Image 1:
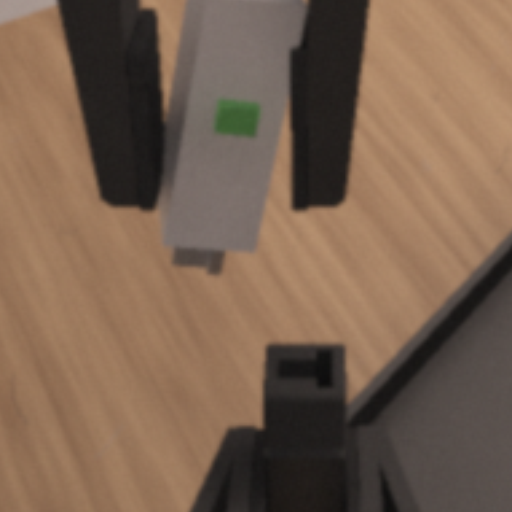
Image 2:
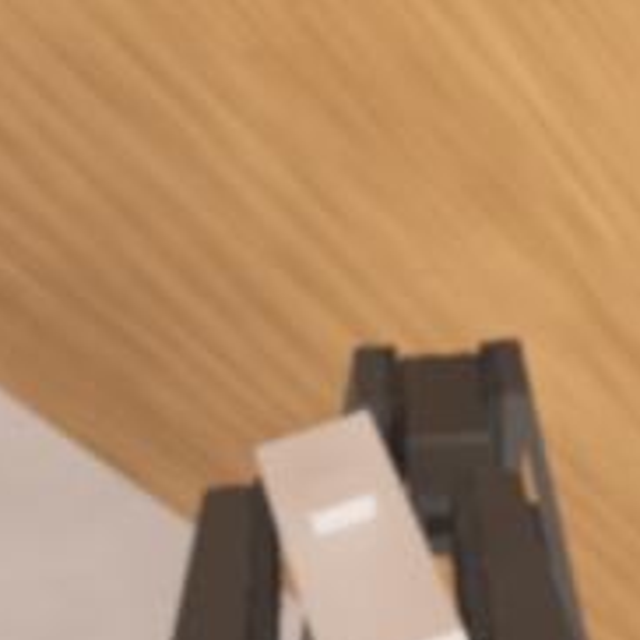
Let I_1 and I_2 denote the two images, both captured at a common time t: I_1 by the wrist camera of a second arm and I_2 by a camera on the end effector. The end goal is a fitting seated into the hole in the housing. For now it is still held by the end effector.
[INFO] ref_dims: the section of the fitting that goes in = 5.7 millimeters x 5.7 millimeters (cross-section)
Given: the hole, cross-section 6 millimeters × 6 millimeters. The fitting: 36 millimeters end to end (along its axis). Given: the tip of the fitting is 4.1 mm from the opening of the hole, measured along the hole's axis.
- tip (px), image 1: (194, 261)
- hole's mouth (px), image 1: (305, 367)
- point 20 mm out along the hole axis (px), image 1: (303, 214)
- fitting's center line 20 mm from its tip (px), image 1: (223, 109)
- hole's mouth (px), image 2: (455, 526)
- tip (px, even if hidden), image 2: (315, 454)
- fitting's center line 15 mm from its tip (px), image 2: (352, 553)
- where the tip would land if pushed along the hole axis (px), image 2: (315, 425)
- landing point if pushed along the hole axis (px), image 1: (196, 289)
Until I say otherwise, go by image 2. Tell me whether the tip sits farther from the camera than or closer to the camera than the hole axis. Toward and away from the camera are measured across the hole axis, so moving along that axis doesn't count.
closer
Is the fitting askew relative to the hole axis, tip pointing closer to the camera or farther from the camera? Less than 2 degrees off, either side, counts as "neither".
farther
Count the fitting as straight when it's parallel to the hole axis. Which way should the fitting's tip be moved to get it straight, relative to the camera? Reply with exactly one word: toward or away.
toward
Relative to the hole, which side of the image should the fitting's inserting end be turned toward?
Right
